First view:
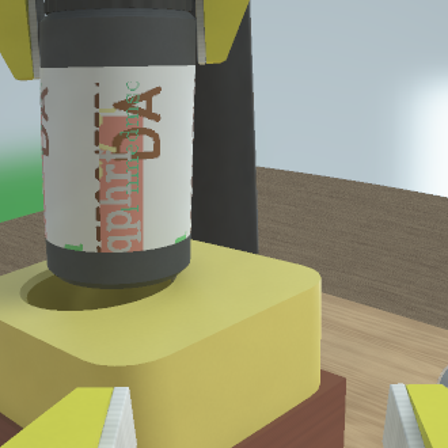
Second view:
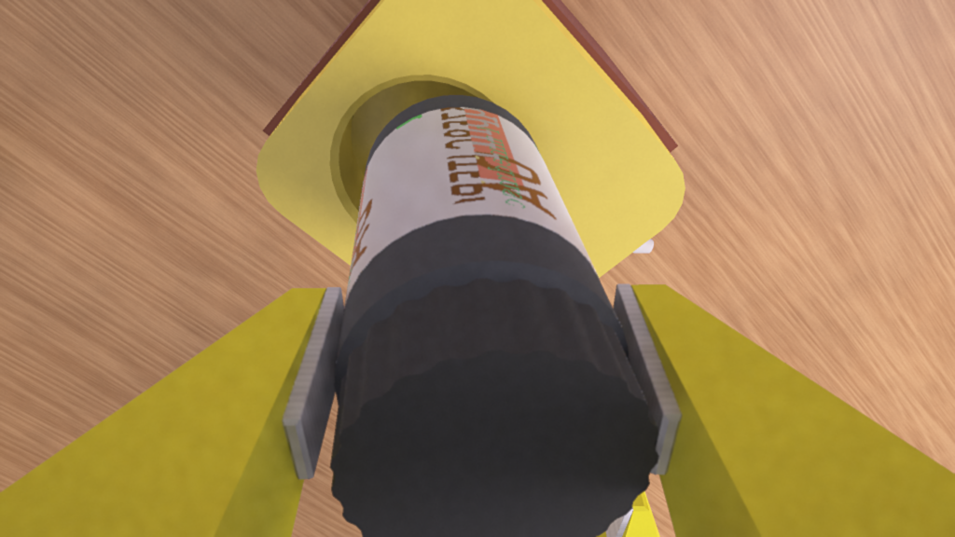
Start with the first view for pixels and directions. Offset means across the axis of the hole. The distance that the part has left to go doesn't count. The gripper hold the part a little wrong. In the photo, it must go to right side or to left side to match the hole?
Left side
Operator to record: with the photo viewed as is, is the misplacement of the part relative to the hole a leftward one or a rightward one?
Rightward
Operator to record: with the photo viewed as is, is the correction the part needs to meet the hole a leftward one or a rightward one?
Leftward
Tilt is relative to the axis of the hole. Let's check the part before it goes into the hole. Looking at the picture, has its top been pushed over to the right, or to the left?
Right
